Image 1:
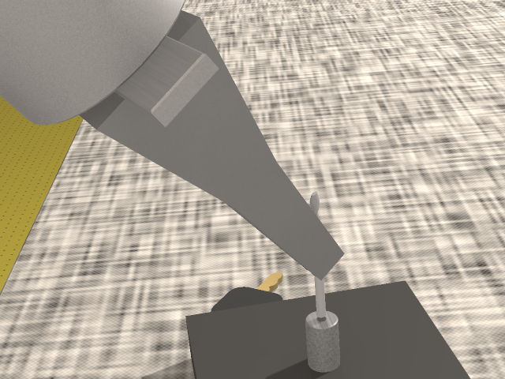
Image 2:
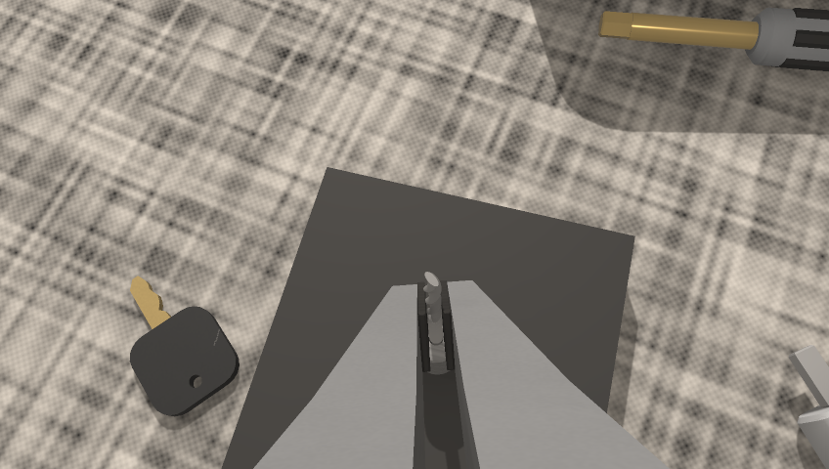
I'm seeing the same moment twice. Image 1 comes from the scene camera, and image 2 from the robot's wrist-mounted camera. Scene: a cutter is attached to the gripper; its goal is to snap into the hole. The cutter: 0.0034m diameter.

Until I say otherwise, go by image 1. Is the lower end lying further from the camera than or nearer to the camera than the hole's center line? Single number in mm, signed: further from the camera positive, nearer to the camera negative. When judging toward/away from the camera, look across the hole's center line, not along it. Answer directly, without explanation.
0.0
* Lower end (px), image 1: (321, 315)
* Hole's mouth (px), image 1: (321, 318)
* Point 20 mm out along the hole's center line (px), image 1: (318, 271)
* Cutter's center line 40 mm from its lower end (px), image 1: (315, 217)
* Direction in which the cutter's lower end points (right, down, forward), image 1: [0.08, 0.91, 0.41]
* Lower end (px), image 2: (436, 337)
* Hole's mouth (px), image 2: (436, 338)
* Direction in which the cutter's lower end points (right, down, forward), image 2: [0.04, 0.36, 0.93]
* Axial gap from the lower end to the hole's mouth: 1.3 mm
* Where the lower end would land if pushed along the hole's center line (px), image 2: (436, 338)
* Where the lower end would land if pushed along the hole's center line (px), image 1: (321, 318)
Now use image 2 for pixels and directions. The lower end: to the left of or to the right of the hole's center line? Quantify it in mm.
0.0 mm
